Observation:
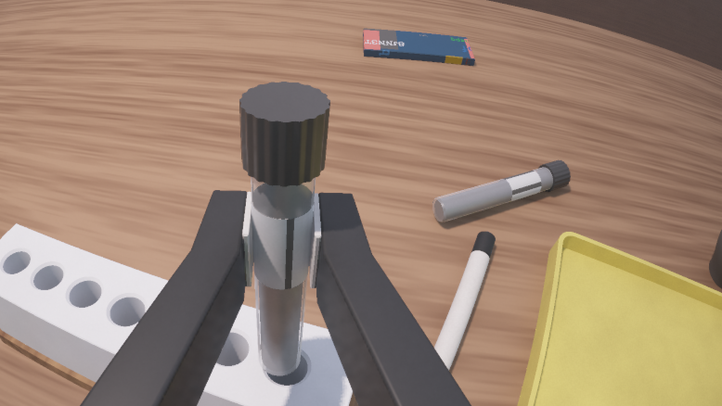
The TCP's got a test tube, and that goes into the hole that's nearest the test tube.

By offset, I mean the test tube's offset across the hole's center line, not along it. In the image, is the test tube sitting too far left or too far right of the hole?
Left
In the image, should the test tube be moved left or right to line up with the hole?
Right
